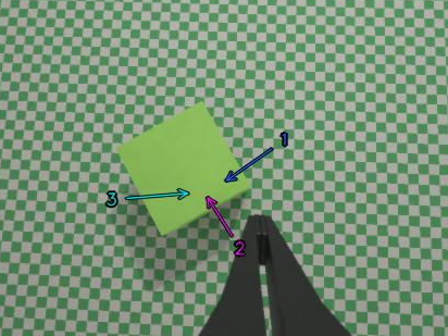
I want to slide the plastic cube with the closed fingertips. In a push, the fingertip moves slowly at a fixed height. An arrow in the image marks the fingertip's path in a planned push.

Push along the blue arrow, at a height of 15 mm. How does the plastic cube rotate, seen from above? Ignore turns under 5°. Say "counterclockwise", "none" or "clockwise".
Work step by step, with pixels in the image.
The push goes from (271, 148) to (226, 180).
In the image, it goes mostly left.
The center of mass is at (189, 172).
The push's line passes below the center of mass.
Pushing left, below the center of mass, turns it clockwise.
Answer: clockwise
